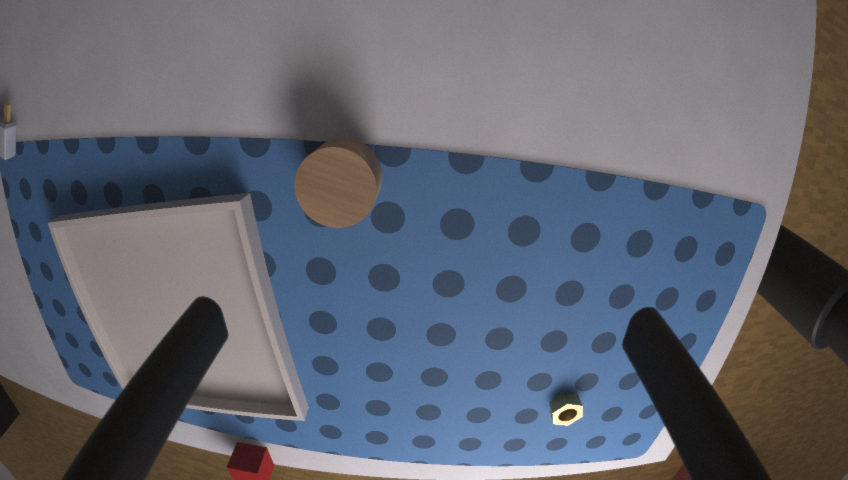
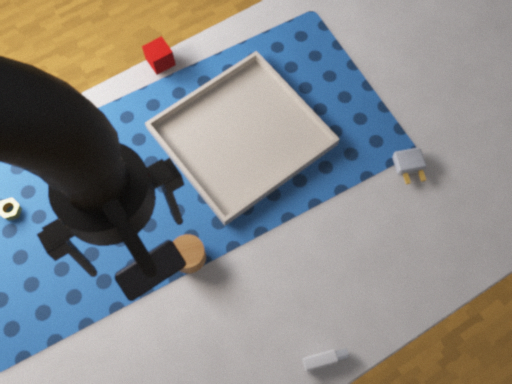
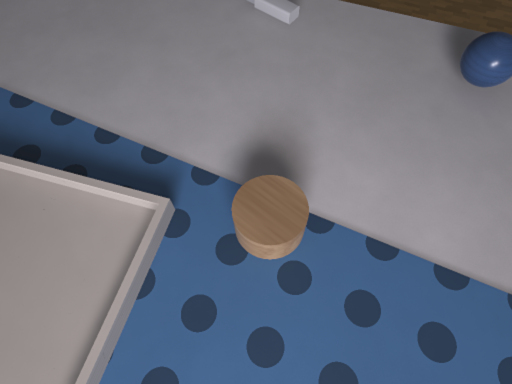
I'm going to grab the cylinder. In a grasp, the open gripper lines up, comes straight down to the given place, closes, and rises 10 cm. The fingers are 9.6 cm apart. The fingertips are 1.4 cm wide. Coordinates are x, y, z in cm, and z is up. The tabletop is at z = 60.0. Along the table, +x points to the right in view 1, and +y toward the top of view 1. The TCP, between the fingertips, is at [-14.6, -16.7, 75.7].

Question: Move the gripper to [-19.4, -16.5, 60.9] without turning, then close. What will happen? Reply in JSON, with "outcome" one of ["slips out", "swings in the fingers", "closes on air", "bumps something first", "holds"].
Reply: {"outcome": "holds"}

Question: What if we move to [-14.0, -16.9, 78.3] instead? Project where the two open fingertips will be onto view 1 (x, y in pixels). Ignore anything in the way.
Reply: [204, 403] and [691, 405]

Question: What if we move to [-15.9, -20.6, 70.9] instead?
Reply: [273, 327] and [521, 335]

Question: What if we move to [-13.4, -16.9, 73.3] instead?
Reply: [300, 277] and [629, 283]

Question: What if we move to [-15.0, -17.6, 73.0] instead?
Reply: [259, 291] and [574, 299]
